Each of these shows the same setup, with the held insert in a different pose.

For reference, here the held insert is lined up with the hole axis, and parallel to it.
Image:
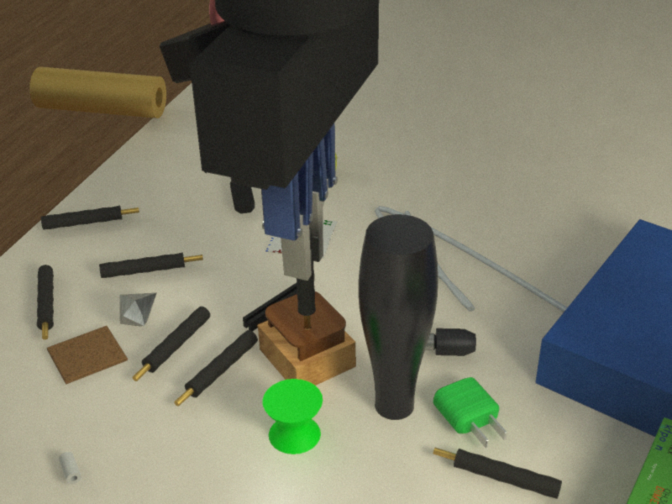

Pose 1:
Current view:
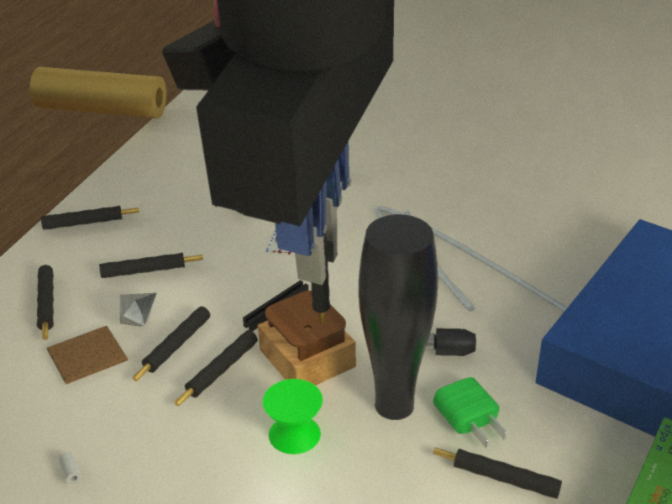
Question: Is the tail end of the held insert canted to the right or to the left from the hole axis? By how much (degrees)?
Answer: 1 degree left

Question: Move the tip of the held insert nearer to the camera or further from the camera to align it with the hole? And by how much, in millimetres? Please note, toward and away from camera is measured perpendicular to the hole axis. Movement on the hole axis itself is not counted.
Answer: 4.0 mm further

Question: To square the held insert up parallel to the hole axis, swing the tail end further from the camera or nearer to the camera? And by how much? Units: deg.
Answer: 9 degrees further

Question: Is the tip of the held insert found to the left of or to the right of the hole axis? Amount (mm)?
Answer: 9.1 mm right
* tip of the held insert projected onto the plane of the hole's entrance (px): (322, 331)
